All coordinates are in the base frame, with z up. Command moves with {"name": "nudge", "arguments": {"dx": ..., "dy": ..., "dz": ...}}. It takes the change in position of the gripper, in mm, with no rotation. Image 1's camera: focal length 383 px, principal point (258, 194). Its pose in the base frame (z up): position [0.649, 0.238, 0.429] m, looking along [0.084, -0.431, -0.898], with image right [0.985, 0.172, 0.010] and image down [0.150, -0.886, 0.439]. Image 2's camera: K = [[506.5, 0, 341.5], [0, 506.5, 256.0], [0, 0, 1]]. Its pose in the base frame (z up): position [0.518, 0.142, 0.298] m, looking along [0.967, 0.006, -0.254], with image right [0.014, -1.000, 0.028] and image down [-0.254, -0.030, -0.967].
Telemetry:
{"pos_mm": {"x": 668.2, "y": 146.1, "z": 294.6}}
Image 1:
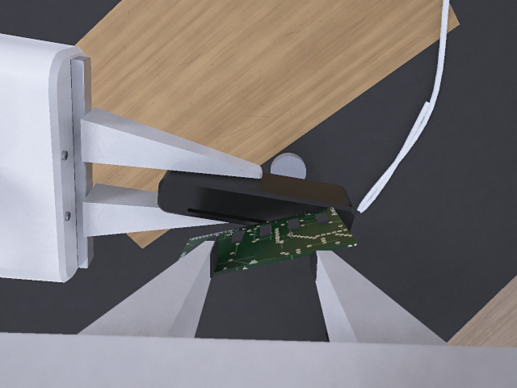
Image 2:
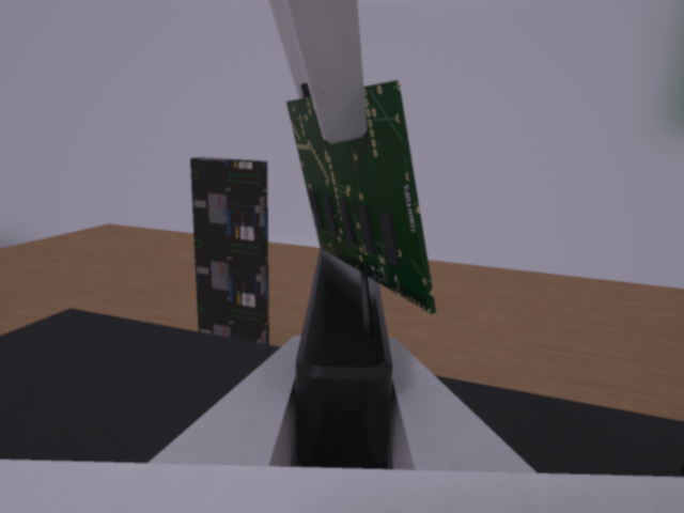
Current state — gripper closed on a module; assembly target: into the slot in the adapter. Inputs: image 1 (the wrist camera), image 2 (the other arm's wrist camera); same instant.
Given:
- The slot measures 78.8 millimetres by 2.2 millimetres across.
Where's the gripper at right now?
{"x": 668.2, "y": 146.1, "z": 294.6}
